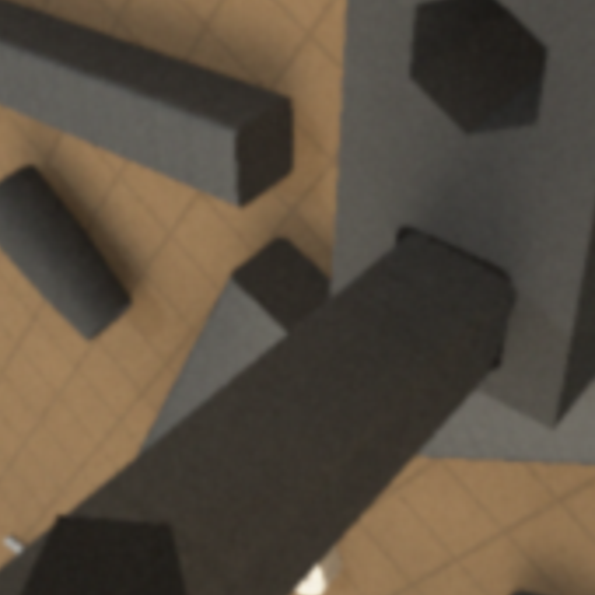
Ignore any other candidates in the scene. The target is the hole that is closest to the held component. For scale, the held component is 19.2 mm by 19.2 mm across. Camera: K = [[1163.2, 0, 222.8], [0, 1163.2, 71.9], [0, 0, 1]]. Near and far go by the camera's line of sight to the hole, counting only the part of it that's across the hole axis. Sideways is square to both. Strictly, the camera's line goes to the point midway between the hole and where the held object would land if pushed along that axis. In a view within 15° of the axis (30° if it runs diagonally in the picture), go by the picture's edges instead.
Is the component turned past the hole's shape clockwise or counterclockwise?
clockwise

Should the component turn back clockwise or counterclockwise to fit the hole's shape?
counterclockwise

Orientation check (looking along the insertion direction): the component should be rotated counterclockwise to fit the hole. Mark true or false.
True

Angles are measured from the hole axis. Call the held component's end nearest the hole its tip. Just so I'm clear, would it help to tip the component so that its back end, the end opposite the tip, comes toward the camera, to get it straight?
No

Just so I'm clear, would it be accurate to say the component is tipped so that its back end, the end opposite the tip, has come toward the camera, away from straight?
Yes

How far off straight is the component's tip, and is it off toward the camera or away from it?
7°, away from the camera
